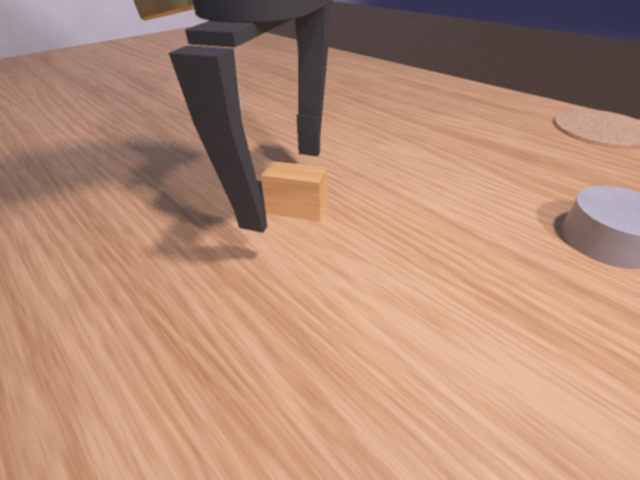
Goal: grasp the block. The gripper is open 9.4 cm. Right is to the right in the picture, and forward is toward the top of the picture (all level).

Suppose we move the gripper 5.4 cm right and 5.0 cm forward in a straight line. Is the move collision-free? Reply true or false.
false
